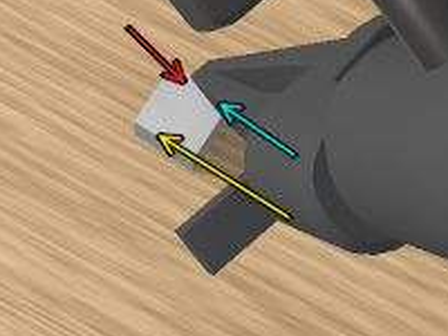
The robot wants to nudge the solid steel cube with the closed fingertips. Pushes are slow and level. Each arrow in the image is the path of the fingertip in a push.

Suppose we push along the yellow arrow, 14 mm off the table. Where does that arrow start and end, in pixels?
From (288, 217) to (160, 136)

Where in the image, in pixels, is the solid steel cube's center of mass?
(182, 118)

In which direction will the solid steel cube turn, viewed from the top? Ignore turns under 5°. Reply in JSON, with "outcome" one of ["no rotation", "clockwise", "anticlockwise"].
{"outcome": "clockwise"}
